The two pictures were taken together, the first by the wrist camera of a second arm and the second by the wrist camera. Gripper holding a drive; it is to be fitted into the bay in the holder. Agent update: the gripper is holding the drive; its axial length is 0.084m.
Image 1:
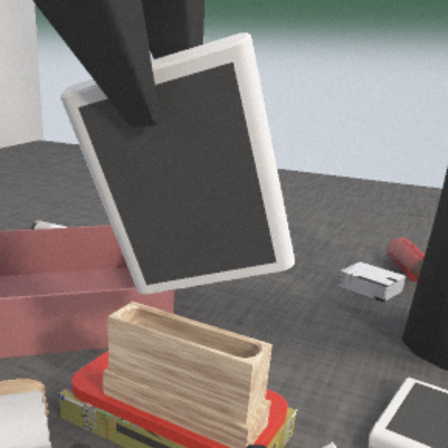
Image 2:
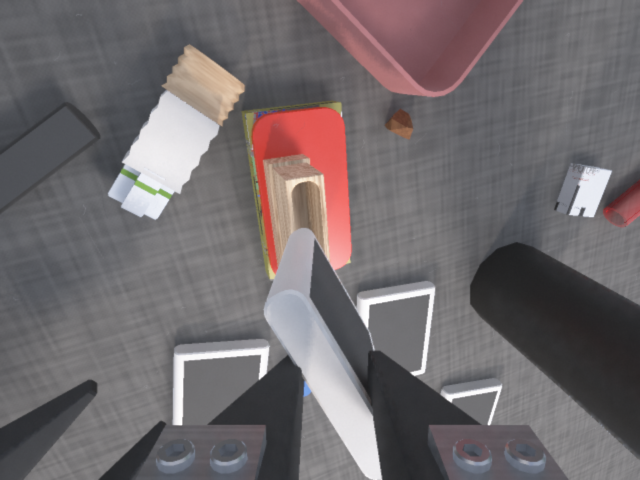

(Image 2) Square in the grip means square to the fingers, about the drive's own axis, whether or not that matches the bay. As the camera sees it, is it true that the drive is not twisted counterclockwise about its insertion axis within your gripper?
No

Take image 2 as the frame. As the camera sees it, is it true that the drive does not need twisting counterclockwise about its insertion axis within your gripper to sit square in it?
Yes

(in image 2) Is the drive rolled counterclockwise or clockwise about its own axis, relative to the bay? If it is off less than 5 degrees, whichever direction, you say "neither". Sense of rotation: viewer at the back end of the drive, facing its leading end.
counterclockwise

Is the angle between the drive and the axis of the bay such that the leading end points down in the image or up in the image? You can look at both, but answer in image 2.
down

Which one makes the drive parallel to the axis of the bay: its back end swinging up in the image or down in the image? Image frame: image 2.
down

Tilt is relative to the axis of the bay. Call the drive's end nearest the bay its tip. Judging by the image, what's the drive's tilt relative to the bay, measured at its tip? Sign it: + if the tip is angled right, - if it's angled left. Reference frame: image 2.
18°

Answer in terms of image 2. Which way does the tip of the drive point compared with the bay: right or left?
Right

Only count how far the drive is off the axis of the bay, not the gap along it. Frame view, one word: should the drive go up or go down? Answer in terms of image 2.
up

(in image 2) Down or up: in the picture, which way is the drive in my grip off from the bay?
down
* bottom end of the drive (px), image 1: [213, 275]
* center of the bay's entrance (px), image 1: [186, 329]
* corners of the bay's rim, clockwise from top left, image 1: [115, 315], [133, 304], [264, 344], [249, 359]
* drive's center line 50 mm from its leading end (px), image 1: [179, 161]
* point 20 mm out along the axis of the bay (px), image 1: [188, 287]
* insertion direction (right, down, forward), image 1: [-0.02, 0.90, 0.44]
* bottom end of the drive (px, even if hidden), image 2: [330, 288]
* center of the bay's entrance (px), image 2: [311, 244]
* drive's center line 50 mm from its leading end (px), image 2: [333, 336]
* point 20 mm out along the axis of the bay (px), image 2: [323, 260]
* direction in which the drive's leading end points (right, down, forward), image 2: [0.00, -0.23, 0.97]
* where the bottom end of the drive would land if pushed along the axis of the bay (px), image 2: [312, 264]
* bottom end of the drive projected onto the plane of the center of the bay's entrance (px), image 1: [208, 337]

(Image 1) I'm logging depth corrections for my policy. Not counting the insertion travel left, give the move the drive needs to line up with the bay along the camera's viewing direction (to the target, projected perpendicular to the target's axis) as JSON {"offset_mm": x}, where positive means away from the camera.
{"offset_mm": 5.5}

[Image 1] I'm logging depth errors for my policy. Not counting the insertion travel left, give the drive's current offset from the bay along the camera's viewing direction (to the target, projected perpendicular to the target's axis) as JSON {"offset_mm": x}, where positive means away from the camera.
{"offset_mm": -5.5}
